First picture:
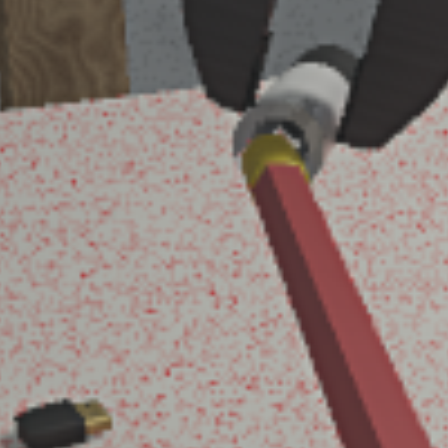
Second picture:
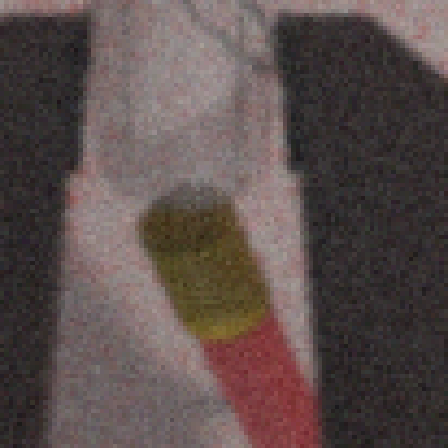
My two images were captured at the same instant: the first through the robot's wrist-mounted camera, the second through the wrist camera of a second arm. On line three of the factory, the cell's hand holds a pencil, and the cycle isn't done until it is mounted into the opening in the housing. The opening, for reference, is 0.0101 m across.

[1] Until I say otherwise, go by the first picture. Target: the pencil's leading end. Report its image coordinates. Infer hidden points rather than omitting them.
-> (269, 160)

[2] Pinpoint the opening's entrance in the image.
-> (278, 147)

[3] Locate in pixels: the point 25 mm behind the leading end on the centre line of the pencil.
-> (290, 213)

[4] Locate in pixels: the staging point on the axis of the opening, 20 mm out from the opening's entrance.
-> (255, 176)

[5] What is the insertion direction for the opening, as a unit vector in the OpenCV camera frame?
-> [0.07, -0.15, 0.99]

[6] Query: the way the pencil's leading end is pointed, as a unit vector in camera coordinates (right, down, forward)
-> [-0.24, -0.23, 0.94]

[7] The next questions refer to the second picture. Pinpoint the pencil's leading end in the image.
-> (181, 212)

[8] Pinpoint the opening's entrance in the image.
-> (182, 150)

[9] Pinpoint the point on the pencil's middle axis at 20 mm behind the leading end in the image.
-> (242, 341)

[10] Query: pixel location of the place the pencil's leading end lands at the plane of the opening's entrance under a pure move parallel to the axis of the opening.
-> (182, 149)

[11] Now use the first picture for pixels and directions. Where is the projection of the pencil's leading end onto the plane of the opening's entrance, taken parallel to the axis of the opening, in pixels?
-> (278, 148)

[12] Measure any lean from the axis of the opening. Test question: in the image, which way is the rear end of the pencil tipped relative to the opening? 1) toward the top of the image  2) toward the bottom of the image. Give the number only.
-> 2

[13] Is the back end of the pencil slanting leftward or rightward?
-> It slants rightward.

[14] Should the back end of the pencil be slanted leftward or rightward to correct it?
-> It should be slanted leftward.
